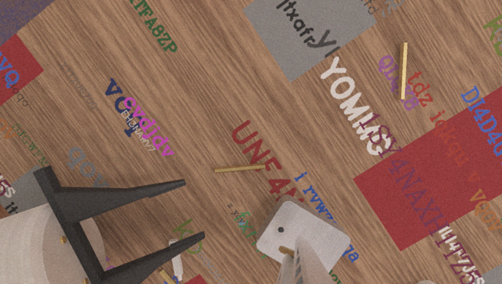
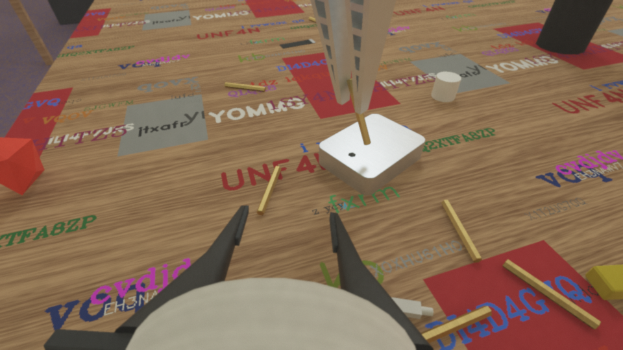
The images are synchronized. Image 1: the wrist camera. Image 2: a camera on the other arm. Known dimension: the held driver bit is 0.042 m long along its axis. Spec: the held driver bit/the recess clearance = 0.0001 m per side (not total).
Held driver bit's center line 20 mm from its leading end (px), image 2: [359, 114]
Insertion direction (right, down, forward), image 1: [0.04, -0.14, 0.99]
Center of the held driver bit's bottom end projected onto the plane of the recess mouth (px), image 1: [280, 240]
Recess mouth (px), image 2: [351, 154]

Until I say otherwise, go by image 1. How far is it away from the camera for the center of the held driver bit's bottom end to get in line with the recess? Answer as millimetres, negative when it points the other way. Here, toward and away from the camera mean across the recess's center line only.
-9

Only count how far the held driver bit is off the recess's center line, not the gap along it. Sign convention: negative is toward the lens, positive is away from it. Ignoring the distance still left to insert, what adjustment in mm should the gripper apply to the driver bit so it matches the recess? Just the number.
-9
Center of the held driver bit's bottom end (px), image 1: [281, 248]
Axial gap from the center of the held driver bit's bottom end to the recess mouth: 11 mm
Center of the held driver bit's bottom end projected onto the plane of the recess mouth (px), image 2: [365, 157]
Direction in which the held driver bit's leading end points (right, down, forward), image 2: [0.31, 0.89, 0.33]

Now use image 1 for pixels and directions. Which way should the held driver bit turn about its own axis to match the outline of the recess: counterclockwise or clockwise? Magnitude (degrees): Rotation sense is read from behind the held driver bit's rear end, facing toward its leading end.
Hard to tell from this view: somewhere between 21° clockwise and 17° counterclockwise. A closer look or another angle would help.
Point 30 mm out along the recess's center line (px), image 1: [284, 252]
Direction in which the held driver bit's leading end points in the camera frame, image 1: [-0.22, 0.26, 0.94]
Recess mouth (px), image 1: [280, 229]
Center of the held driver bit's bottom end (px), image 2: [367, 144]

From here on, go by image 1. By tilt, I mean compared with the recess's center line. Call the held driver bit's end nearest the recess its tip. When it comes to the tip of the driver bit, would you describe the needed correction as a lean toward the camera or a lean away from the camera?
Toward

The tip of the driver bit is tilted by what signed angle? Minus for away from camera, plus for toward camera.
-21°

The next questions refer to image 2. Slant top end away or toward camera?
toward

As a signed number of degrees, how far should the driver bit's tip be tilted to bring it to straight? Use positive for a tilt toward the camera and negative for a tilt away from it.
-19°

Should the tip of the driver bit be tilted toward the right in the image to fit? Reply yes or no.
no
